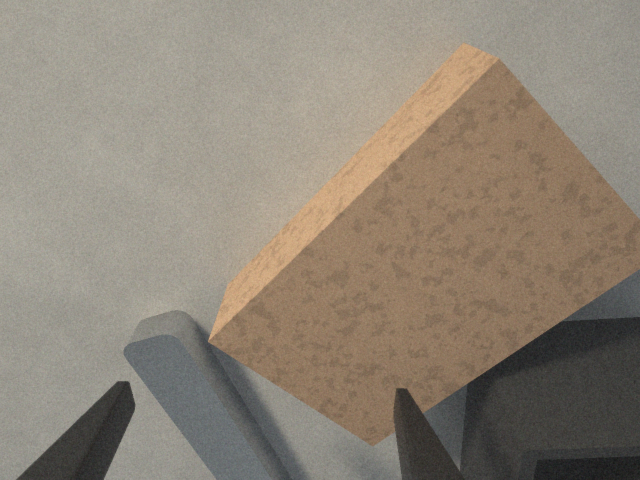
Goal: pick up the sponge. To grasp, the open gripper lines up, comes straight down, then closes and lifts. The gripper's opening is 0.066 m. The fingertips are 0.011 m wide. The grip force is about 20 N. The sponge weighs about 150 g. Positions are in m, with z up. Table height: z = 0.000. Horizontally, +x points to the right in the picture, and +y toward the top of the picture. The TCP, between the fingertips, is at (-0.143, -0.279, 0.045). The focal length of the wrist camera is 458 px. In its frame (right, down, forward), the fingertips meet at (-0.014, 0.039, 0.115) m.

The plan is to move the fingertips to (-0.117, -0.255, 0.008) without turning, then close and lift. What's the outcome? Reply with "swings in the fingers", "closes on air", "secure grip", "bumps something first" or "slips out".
bumps something first

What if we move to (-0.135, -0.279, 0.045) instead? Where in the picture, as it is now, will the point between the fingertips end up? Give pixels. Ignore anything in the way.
(294, 397)

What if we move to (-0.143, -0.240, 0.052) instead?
(246, 285)
